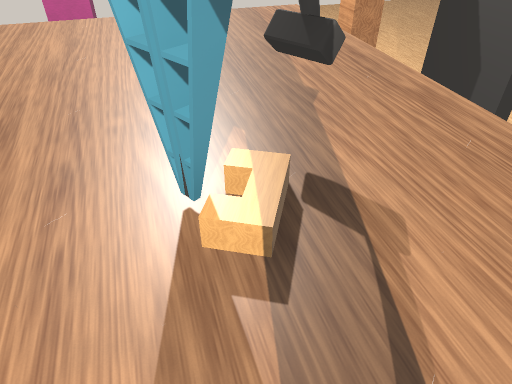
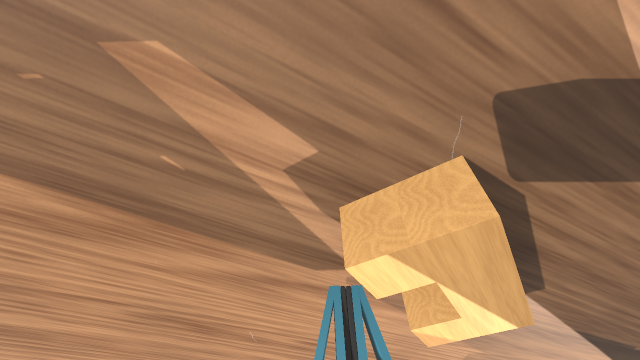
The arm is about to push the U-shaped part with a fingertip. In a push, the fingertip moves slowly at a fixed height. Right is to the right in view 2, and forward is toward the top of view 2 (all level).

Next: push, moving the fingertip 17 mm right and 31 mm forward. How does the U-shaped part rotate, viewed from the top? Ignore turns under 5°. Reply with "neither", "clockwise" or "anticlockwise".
clockwise

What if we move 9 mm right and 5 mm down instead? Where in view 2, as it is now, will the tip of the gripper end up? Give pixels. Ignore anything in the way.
(366, 276)

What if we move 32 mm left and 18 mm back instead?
(270, 310)
